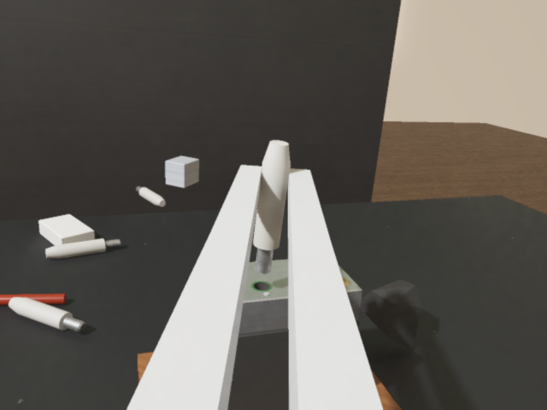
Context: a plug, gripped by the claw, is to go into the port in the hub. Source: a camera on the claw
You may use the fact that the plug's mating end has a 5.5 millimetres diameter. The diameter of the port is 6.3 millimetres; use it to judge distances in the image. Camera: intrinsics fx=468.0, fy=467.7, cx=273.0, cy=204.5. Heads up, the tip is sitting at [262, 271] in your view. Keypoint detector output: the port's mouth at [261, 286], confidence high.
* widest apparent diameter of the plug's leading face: 11 px
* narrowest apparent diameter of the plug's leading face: 5 px
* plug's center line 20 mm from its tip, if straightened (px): [266, 218]
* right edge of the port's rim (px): [270, 286]
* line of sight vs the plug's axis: 59.9°

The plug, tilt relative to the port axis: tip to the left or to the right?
left

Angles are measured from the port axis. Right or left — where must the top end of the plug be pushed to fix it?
It must be pushed to the left.

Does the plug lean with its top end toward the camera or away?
toward

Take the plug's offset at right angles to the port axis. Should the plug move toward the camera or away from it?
away

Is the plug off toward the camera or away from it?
toward
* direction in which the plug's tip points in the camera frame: [-0.12, 0.92, 0.37]
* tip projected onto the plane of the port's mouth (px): [261, 291]
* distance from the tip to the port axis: 3 mm
